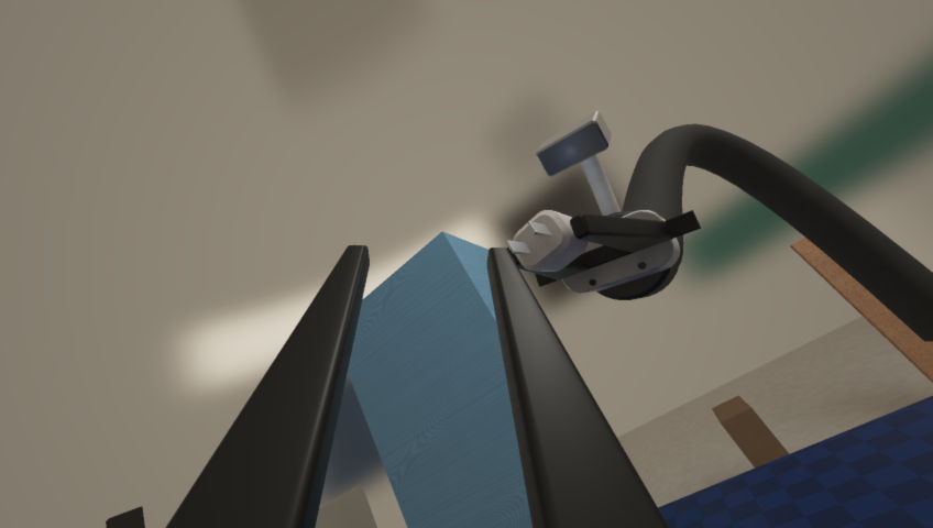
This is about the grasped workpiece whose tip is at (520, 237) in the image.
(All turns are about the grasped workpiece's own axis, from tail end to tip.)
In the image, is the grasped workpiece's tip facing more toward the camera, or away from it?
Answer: toward
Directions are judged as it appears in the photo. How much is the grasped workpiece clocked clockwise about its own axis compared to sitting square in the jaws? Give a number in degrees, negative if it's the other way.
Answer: -16.6
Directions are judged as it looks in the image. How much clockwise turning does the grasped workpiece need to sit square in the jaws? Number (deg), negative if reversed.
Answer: 16.6
